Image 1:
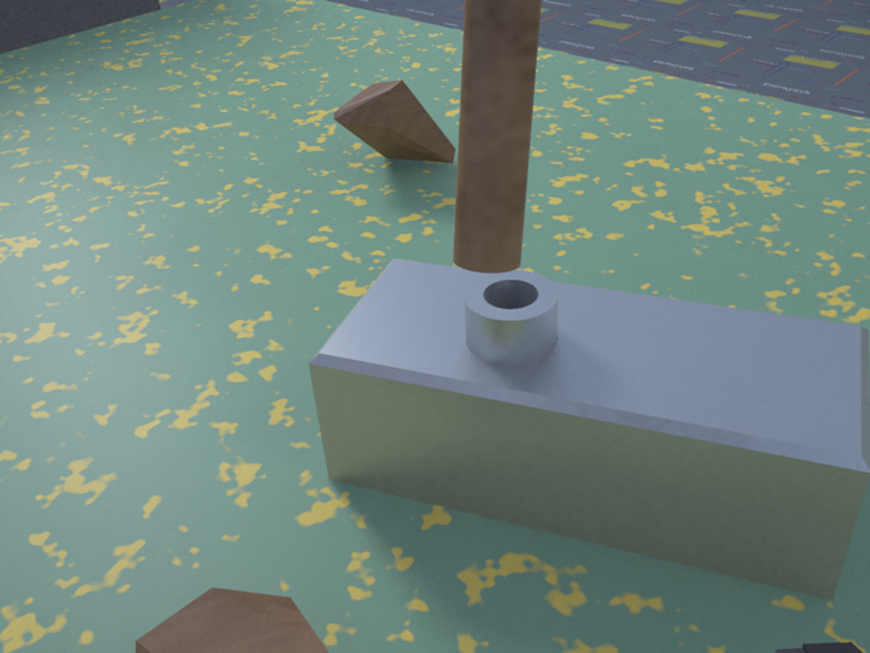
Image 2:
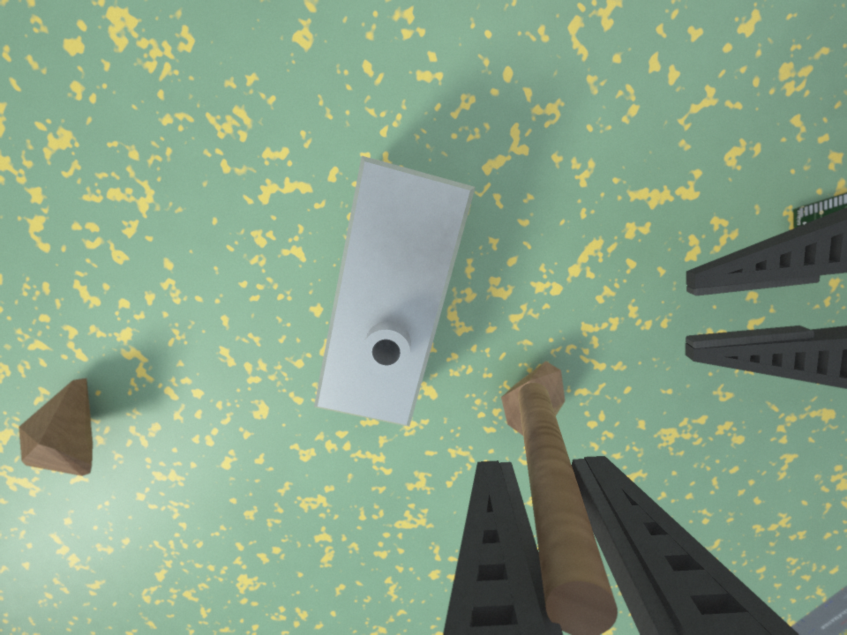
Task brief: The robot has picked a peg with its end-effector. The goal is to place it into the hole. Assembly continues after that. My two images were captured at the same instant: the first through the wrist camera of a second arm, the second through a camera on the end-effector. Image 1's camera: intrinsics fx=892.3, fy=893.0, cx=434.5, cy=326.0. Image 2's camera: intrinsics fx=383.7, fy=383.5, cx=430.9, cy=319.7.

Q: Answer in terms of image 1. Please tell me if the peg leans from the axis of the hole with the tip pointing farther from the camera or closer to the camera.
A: closer

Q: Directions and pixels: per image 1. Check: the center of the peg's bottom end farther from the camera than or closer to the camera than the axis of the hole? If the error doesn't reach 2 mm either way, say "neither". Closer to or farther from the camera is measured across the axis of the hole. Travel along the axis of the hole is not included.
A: closer

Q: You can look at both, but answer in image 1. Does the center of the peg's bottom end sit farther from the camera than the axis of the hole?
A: no

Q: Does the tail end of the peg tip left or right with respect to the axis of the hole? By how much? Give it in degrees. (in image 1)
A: 4.8° right

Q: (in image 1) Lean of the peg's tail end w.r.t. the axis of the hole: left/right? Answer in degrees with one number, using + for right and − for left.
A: 4.8
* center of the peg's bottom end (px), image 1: x=486, y=261
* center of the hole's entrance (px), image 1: x=510, y=294
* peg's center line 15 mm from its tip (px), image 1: x=494, y=134
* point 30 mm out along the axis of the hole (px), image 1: x=508, y=134
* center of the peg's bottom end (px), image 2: x=533, y=396
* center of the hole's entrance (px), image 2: x=386, y=352
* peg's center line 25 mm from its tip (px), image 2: x=544, y=445
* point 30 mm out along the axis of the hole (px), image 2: x=376, y=393
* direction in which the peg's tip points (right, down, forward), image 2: [0.16, -0.22, 0.96]
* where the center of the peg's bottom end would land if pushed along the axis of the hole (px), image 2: x=507, y=352
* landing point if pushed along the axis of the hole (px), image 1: x=492, y=459

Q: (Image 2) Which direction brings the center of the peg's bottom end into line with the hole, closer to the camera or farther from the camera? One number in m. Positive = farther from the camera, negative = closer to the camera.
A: -0.0080

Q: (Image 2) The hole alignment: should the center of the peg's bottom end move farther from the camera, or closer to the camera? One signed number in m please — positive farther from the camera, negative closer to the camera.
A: -0.0080
